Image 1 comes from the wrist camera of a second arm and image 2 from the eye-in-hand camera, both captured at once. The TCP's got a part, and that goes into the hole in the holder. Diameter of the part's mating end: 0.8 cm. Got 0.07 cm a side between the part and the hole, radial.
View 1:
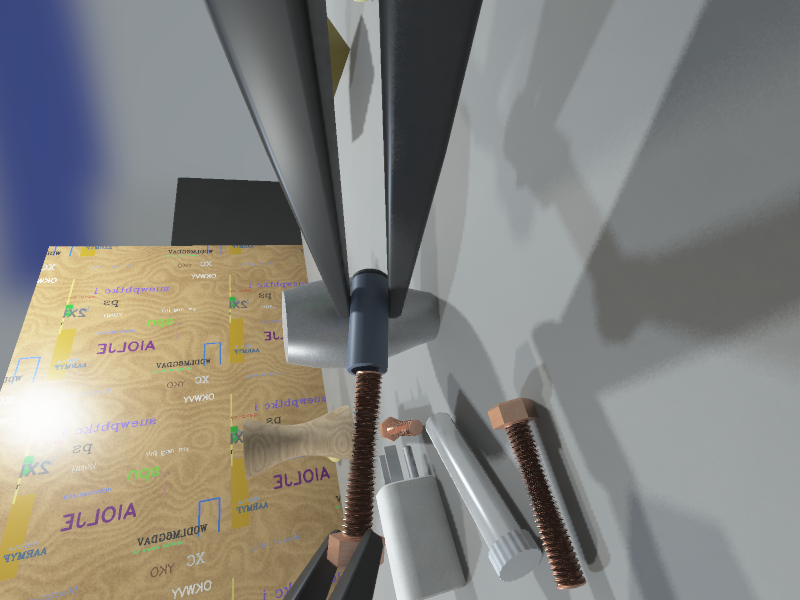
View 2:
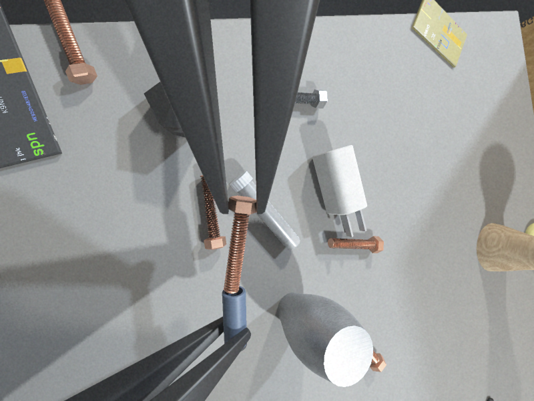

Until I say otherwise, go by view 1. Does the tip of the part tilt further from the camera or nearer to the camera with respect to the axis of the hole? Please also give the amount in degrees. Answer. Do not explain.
9 degrees nearer
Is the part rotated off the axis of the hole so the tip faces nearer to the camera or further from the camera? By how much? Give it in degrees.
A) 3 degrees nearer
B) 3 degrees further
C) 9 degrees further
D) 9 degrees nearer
D
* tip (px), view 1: [369, 372]
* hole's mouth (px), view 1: [367, 371]
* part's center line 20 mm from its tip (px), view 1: [364, 445]
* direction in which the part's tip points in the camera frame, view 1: [0.05, -0.94, 0.33]
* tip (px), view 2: [231, 289]
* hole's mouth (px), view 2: [233, 291]
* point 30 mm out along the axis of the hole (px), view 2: [232, 235]
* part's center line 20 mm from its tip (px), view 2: [236, 253]
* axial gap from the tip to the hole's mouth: 1 mm
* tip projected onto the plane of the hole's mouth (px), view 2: [231, 291]
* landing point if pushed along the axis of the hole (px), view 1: [369, 369]
